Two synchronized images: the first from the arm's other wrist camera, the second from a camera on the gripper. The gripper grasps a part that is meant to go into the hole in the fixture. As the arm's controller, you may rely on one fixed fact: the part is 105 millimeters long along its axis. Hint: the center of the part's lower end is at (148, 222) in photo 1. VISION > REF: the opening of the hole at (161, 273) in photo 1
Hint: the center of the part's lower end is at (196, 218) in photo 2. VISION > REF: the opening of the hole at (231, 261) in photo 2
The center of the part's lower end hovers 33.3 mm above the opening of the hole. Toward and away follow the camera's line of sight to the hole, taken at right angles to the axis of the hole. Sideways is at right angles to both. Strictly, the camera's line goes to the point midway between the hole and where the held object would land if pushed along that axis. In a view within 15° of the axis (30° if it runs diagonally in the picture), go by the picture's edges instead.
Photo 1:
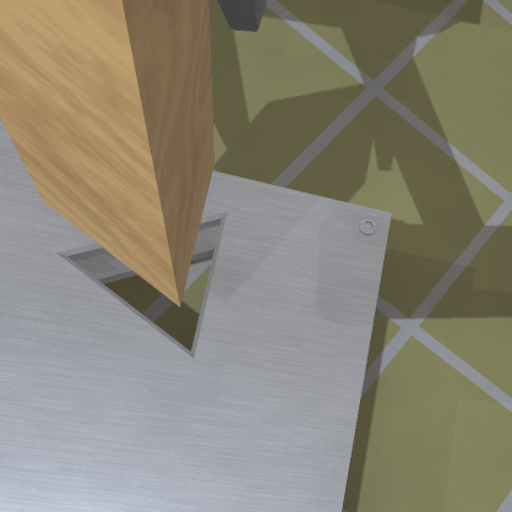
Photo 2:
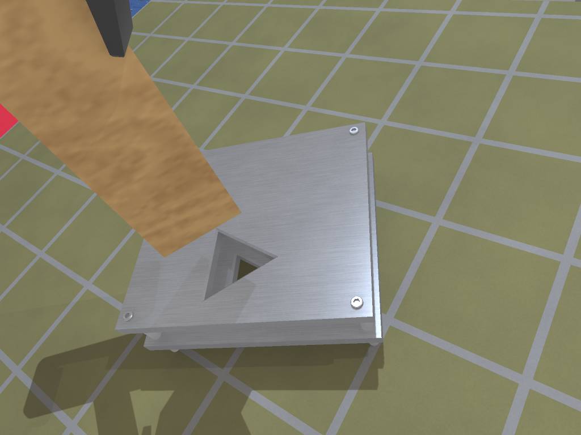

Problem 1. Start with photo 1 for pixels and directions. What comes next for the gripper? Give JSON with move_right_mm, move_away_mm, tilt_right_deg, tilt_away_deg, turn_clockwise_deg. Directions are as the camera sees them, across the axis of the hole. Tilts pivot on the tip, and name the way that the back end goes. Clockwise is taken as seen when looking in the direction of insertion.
{"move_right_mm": 0.5, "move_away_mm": -0.2, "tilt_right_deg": 0, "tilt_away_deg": 0, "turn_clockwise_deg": 0}
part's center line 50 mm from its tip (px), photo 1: (120, 104)
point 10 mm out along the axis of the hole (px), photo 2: (221, 249)
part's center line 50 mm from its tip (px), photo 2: (115, 121)
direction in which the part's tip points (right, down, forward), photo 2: [0.29, 0.57, 0.77]
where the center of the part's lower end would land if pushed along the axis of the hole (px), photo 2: (232, 260)
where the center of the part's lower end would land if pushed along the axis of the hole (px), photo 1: (159, 272)
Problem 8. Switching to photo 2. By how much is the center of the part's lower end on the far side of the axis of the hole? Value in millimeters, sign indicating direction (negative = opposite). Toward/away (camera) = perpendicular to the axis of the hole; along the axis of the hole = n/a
0
